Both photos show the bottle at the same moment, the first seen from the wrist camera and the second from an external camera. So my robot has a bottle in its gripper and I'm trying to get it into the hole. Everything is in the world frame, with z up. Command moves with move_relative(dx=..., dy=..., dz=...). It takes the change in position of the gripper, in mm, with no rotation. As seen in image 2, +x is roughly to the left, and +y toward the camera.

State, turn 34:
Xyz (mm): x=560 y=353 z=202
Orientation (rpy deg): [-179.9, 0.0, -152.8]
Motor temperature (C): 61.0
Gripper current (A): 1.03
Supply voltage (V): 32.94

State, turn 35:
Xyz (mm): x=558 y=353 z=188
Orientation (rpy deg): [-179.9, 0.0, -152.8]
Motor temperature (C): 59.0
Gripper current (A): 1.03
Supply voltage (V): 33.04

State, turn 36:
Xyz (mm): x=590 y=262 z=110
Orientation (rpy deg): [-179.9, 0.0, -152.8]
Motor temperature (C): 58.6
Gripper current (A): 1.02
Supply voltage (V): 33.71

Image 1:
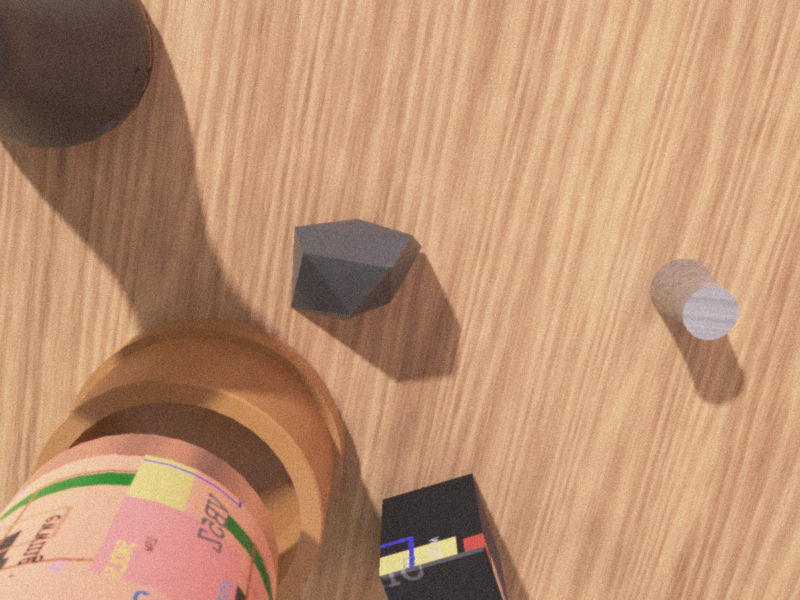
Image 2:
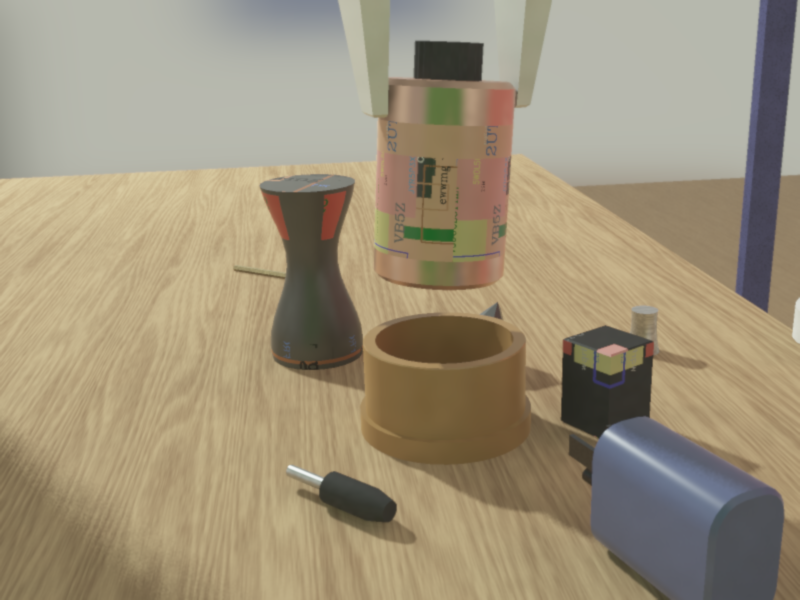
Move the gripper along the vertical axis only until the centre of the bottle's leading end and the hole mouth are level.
move_relative(dx=0, dy=0, dz=-21)

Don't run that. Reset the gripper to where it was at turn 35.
move_relative(dx=-32, dy=91, dz=78)
